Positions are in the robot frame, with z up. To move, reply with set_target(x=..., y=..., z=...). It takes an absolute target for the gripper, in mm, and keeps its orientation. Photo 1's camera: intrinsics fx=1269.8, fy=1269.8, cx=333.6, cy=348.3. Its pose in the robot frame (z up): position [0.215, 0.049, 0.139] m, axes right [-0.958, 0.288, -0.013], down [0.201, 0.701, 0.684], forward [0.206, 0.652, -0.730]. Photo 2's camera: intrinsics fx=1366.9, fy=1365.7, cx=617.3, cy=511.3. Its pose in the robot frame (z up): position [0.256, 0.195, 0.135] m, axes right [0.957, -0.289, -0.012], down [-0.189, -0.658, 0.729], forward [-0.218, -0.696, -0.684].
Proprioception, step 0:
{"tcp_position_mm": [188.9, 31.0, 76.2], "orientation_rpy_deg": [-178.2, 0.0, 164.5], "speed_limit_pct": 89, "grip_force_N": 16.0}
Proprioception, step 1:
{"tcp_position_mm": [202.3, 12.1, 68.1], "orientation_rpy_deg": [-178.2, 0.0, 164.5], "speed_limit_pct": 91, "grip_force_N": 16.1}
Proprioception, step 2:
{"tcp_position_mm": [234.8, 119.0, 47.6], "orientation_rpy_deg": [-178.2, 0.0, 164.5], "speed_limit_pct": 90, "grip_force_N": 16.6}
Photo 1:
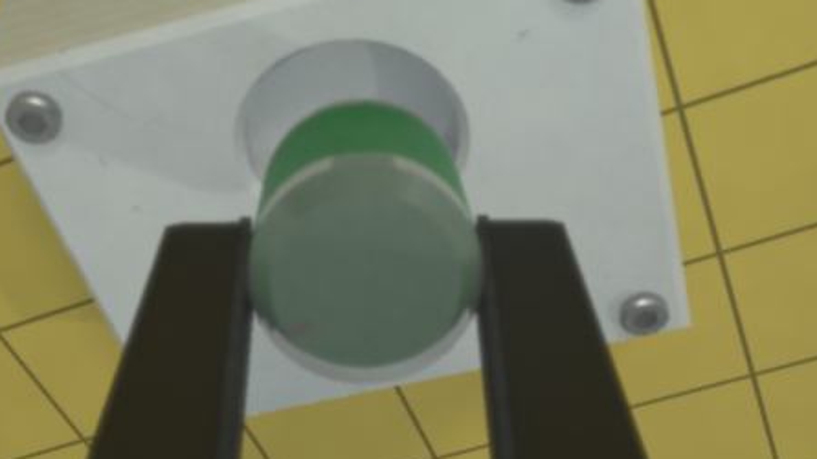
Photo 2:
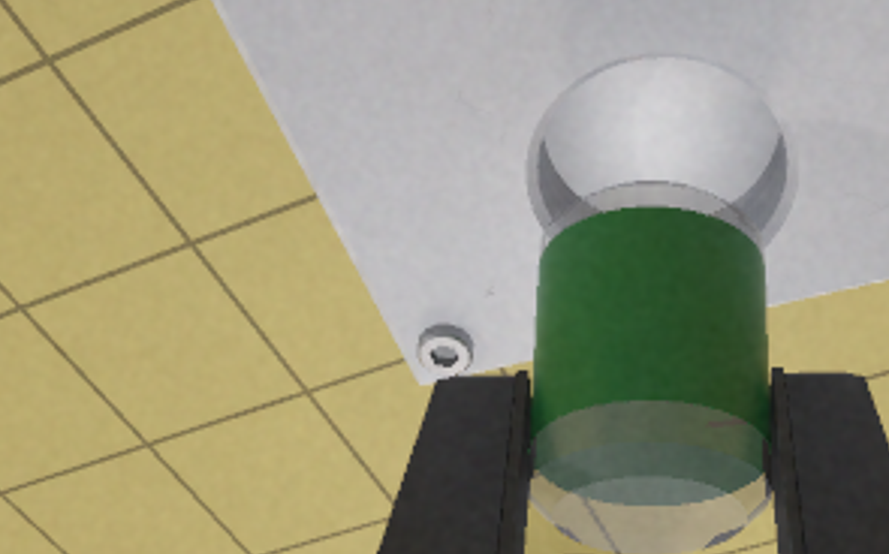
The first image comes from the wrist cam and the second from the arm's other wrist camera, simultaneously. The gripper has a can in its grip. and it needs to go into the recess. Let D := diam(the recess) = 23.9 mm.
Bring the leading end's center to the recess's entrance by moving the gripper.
set_target(x=235.8, y=118.9, z=38.8)

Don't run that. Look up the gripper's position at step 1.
[202.3, 12.1, 68.1]
